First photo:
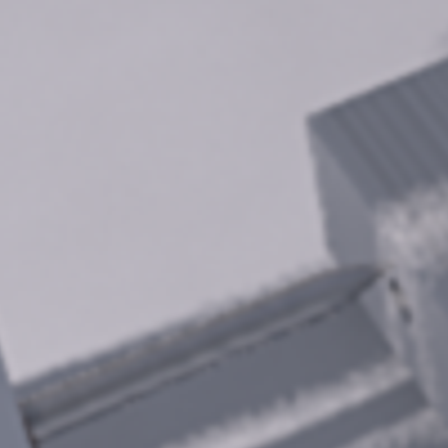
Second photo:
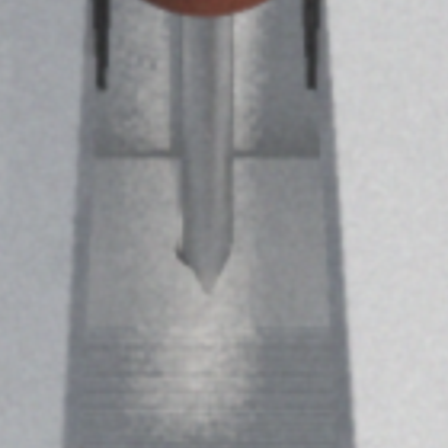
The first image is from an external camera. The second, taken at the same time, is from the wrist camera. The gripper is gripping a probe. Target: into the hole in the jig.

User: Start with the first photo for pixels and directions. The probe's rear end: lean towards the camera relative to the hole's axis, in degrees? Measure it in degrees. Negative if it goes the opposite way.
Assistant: 0

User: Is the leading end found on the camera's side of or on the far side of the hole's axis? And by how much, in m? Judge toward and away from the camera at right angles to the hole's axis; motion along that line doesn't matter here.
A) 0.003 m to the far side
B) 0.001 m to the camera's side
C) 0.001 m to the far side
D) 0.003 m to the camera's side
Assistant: D

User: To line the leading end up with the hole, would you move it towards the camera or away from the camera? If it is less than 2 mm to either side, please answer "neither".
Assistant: Away
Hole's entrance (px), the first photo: (401, 302)
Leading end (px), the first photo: (392, 263)
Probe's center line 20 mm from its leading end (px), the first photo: (187, 353)
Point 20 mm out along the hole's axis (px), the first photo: (199, 391)
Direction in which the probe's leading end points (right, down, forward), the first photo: [0.88, -0.38, 0.27]
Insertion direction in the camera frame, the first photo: [0.88, -0.38, 0.27]
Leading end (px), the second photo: (207, 292)
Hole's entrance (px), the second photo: (202, 248)
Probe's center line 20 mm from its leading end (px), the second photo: (206, 124)
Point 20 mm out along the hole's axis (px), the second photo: (200, 79)
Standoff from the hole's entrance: 0.000 m
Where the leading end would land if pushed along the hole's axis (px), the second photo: (207, 293)
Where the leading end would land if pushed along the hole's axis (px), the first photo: (394, 263)
